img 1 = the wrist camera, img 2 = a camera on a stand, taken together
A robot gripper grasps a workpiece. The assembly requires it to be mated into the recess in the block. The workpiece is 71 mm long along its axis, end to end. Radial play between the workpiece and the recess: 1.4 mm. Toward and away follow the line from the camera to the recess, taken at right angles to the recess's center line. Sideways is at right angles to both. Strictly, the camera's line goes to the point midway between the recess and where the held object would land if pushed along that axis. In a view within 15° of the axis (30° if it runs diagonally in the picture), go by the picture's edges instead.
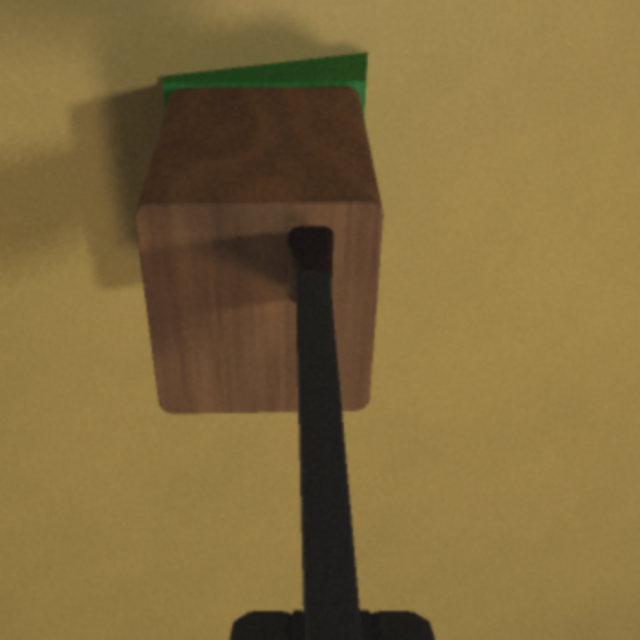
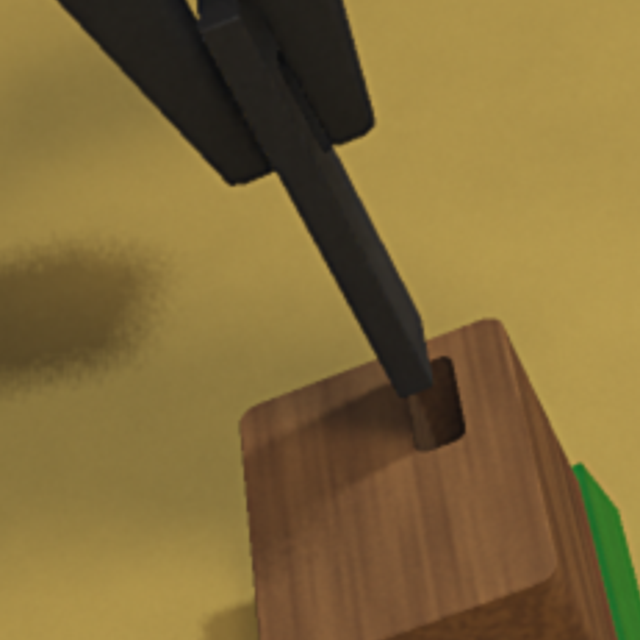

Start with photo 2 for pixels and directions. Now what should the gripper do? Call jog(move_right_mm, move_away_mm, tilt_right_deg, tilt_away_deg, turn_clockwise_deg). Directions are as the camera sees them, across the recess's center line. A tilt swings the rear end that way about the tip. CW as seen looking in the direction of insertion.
jog(-0.2, -0.9, 0, 0, 0)

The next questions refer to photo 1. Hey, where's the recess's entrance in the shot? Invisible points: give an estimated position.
(310, 266)

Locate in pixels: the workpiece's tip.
(312, 306)

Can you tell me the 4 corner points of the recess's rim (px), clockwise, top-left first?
(288, 226), (334, 225), (331, 303), (288, 303)

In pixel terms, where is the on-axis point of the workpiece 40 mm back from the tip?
(328, 596)

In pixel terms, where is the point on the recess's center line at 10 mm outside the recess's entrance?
(312, 311)

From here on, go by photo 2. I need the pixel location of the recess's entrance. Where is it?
(434, 403)

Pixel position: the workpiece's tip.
(410, 357)

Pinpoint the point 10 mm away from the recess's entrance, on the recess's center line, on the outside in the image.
(410, 360)

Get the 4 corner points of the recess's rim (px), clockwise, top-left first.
(401, 371), (451, 352), (467, 437), (416, 456)

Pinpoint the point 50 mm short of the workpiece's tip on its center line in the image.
(279, 109)

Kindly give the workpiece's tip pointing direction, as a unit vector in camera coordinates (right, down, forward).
[0.31, 0.62, 0.72]

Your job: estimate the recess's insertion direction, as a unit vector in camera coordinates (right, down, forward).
[0.31, 0.62, 0.72]

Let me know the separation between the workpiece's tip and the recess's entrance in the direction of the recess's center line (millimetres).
9.7 mm

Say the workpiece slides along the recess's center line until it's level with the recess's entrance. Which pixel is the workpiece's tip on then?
(433, 400)

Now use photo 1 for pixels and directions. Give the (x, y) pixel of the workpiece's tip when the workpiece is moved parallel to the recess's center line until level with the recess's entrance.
(310, 262)

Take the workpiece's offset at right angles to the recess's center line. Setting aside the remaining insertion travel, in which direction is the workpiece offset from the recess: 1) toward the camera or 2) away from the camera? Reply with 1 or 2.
1

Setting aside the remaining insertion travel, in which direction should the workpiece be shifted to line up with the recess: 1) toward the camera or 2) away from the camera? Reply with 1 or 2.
2
